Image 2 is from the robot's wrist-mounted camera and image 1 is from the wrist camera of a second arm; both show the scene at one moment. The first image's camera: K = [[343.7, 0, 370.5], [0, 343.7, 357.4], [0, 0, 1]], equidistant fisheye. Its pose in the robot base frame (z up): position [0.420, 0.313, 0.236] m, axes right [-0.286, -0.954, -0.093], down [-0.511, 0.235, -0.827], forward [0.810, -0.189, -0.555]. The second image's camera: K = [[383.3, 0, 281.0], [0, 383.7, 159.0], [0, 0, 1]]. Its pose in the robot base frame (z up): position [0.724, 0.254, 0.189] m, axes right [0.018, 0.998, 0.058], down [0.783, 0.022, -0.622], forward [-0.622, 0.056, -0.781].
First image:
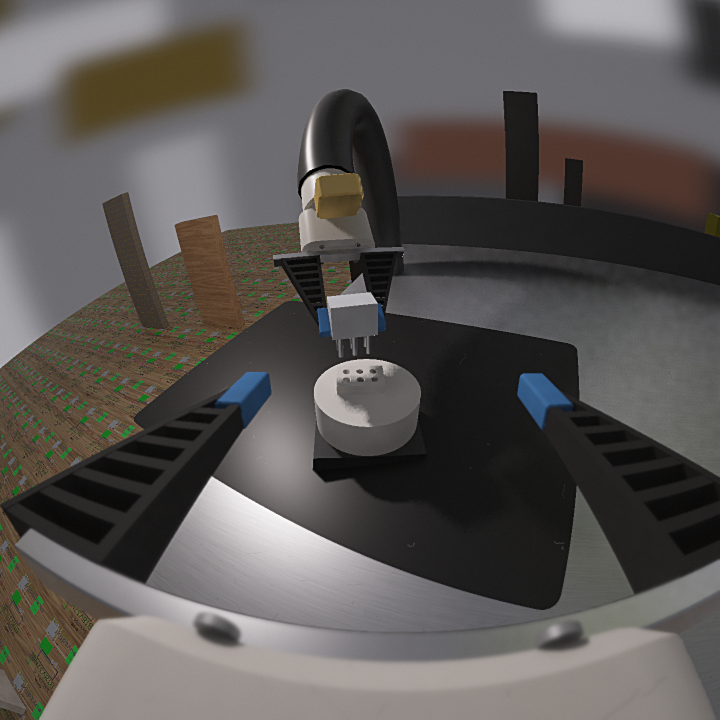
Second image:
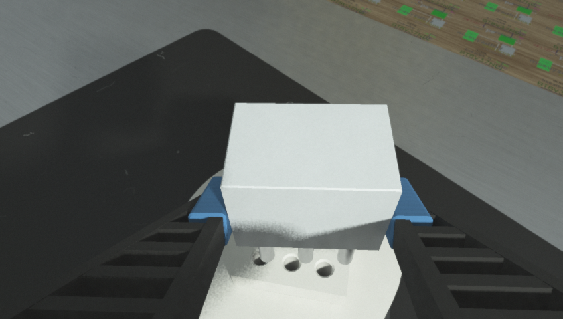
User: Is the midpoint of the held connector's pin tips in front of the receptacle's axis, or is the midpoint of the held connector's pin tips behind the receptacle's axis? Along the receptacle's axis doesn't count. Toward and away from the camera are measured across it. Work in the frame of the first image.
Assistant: behind
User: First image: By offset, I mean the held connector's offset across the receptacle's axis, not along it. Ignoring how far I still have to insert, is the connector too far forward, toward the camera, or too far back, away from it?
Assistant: It's too far back.
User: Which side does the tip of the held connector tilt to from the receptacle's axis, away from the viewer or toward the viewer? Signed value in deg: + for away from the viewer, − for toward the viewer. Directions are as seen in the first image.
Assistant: -1
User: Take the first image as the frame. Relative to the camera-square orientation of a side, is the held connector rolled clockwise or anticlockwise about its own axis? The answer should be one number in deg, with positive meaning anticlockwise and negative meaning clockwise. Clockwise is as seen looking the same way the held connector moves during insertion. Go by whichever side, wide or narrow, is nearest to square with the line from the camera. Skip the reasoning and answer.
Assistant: 9
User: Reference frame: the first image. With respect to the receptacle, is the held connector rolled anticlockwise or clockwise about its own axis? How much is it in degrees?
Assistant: anticlockwise, 9°
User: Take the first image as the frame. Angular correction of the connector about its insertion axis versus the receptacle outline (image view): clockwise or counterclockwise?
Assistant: clockwise
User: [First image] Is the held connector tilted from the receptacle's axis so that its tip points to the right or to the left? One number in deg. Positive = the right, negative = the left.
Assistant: 2
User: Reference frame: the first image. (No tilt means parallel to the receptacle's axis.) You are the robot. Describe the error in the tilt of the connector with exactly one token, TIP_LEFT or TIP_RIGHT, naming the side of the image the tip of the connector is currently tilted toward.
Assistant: TIP_RIGHT
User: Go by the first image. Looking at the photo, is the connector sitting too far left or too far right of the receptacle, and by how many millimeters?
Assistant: Too far left, 5.6 mm
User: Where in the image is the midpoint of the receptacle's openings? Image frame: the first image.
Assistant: (360, 375)
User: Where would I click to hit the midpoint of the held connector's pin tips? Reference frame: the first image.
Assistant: (353, 350)
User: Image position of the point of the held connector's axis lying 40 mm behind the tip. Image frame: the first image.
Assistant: (351, 308)
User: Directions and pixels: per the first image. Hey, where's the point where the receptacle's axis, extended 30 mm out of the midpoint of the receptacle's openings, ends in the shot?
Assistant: (360, 346)
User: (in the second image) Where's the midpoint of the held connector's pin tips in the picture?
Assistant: (305, 238)
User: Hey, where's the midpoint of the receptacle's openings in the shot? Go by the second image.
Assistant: (294, 247)
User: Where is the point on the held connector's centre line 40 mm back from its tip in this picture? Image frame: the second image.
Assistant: (309, 162)
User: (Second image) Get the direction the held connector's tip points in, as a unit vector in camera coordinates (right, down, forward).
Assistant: [0.03, 0.62, 0.79]
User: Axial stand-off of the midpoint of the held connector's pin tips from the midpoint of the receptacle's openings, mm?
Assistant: 21.6 mm
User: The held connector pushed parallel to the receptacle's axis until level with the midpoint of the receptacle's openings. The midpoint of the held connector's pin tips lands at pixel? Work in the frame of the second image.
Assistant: (305, 267)
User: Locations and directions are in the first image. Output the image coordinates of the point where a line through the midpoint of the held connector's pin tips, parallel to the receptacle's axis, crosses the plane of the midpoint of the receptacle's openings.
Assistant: (354, 371)
